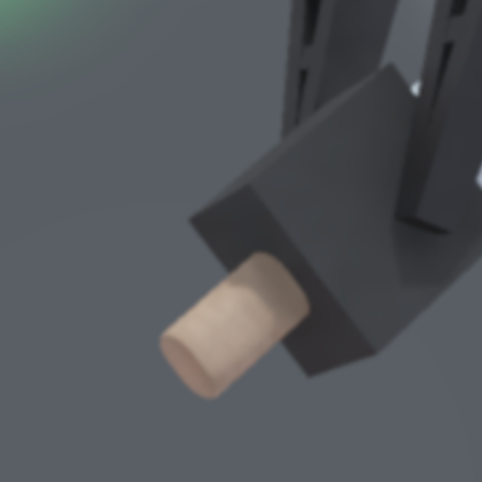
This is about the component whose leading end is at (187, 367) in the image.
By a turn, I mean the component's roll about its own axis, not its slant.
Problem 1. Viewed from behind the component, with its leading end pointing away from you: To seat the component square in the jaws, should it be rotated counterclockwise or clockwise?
counterclockwise
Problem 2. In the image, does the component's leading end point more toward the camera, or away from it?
toward
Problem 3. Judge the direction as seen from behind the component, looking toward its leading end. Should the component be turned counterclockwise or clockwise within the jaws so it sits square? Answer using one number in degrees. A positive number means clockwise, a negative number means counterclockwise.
-14.2
